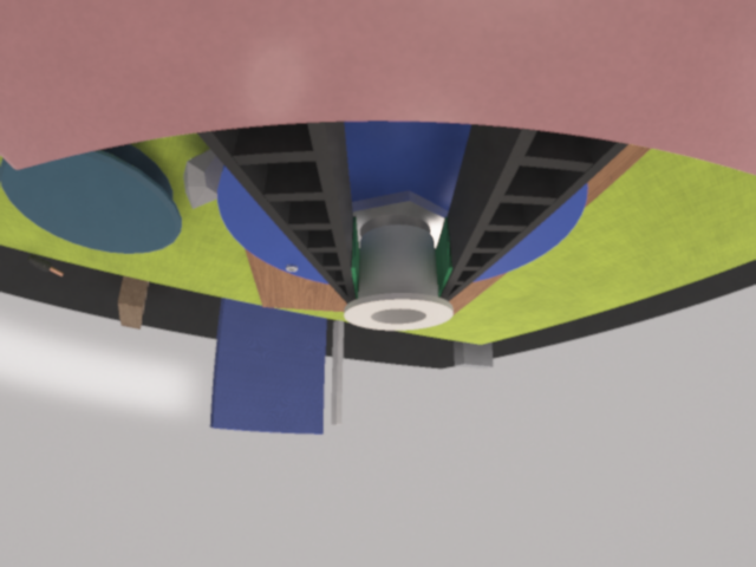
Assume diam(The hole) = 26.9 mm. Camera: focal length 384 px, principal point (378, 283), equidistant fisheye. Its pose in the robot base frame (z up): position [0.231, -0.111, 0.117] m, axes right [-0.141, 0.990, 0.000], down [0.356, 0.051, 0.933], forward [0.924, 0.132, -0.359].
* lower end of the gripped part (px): (397, 243)
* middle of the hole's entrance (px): (395, 232)
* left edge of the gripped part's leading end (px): (360, 244)
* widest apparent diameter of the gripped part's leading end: 74 px
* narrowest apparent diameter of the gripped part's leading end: 34 px
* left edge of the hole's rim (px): (359, 233)
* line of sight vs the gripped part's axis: 63°
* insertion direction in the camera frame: [0.00, -0.93, 0.36]
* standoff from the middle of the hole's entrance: 6.7 mm
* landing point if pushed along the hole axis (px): (396, 227)
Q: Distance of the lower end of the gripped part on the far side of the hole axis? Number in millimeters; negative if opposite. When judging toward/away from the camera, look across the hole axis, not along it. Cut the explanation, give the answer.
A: -4.4
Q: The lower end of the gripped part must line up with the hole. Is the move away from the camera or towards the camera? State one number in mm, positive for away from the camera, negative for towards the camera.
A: 4.4
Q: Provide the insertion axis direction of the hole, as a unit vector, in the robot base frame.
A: [0.00, 0.00, -1.00]
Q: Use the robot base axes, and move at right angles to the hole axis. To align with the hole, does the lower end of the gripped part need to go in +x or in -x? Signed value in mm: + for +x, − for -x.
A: 4.5
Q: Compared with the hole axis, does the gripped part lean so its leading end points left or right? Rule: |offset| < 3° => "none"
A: none
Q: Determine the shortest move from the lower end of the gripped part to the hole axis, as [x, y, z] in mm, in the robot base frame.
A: [4.5, 0.3, 0.0]
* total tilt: 0°
